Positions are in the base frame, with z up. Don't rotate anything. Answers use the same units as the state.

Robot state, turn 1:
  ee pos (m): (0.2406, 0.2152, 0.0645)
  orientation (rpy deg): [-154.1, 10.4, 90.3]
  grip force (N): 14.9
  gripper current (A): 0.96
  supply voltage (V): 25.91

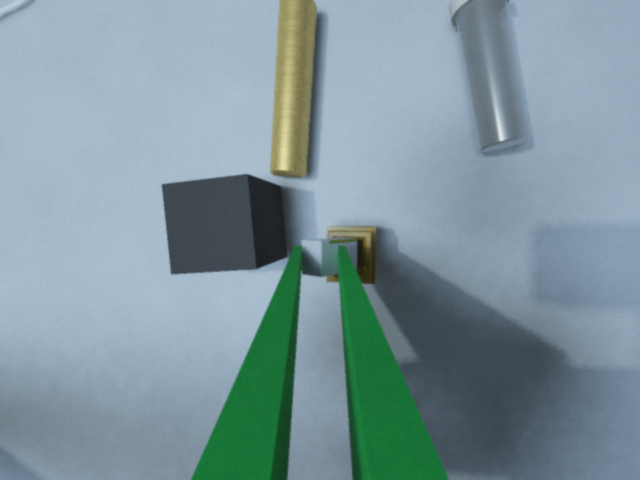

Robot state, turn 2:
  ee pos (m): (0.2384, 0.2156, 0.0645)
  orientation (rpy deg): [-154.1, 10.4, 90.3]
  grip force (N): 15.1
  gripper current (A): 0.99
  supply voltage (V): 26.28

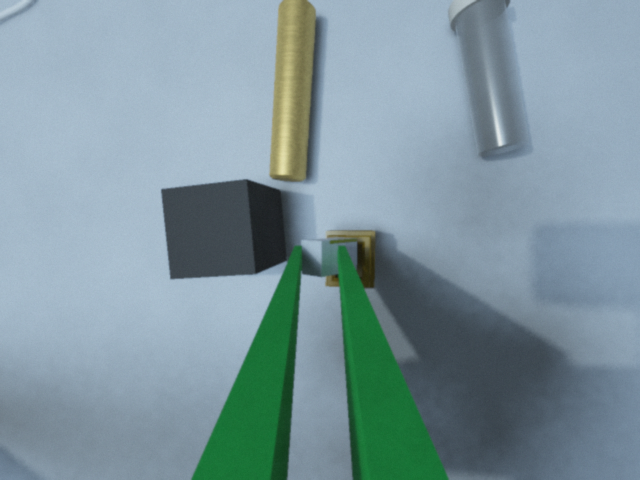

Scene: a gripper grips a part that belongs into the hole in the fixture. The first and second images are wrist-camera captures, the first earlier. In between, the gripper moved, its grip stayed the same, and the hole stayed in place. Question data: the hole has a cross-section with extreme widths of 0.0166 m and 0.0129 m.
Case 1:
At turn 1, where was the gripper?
(0.2406, 0.2152, 0.0645)
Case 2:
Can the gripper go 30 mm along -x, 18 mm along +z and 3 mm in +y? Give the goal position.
(0.2084, 0.2186, 0.0825)
